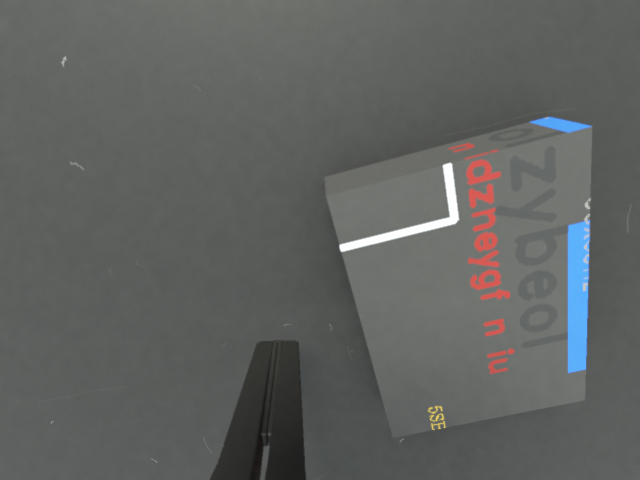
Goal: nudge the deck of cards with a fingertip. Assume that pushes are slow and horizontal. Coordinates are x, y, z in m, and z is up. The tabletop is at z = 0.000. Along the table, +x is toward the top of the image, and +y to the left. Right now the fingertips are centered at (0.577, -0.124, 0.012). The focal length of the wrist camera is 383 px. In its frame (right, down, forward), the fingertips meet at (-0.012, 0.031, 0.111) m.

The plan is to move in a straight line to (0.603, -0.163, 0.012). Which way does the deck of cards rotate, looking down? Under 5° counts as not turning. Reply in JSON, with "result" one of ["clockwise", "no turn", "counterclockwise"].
{"result": "clockwise"}

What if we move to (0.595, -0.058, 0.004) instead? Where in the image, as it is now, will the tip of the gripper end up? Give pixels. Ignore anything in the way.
(48, 281)

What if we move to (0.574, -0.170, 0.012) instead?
(435, 354)
